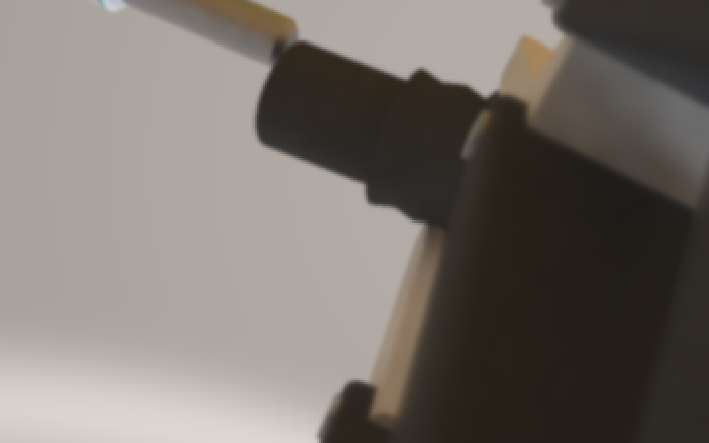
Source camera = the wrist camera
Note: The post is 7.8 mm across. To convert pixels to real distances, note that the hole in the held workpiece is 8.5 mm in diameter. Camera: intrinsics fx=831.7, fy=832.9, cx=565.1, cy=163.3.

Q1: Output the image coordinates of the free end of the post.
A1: (290, 46)
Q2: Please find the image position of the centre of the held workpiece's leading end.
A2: (284, 92)
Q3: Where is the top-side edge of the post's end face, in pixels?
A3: (297, 29)
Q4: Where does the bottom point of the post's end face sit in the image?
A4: (282, 64)
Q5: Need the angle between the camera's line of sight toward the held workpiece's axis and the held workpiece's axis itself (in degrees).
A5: 68
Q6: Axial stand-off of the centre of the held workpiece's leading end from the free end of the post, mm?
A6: 1.9 mm
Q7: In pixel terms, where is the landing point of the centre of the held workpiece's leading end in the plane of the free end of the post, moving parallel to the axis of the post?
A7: (271, 87)
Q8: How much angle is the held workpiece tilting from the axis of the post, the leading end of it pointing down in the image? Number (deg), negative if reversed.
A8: 2
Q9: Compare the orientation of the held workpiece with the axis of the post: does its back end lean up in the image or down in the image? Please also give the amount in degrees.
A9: 2 degrees up
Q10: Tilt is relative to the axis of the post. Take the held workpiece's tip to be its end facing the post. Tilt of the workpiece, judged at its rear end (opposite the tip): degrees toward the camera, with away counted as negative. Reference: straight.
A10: 7°
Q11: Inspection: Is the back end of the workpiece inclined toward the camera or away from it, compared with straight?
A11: The back end is inclined 7° toward the camera.
